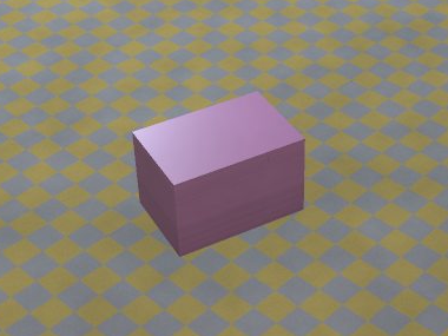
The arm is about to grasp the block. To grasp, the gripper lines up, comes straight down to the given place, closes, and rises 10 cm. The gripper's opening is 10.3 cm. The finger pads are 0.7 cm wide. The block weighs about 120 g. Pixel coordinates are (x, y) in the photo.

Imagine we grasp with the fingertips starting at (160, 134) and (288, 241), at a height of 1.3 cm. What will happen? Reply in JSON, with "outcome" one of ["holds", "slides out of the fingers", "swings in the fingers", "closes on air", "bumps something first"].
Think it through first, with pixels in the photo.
Way in: clear.
The fingers overlap it by 3.0 cm from their tips.
Width at the pads: 4.5 cm
Once gripped, the pads press on it about 10° from head-on.
Weight: about 120 g
Center of mass: (219, 171), 0.1 cm horizontally from the middle of where it's gripped
The pads can hold that.
Answer: {"outcome": "holds"}
